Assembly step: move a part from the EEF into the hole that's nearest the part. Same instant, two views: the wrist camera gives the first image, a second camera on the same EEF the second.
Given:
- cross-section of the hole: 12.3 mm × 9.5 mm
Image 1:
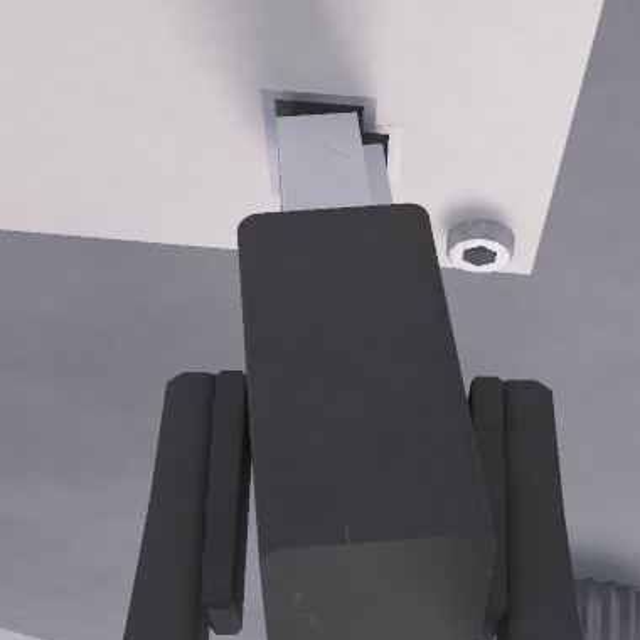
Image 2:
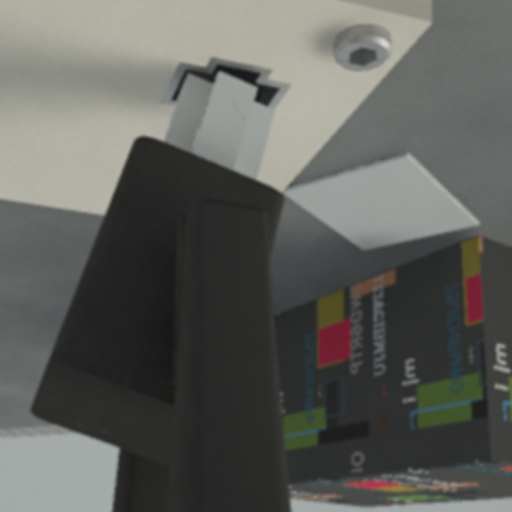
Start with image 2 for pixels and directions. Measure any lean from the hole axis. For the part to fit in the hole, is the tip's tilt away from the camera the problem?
Yes

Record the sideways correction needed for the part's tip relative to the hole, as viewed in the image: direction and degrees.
Left, 10.9°

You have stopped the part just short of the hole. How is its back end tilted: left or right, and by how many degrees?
Left, 10.9°

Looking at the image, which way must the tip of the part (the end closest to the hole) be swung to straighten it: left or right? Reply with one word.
left
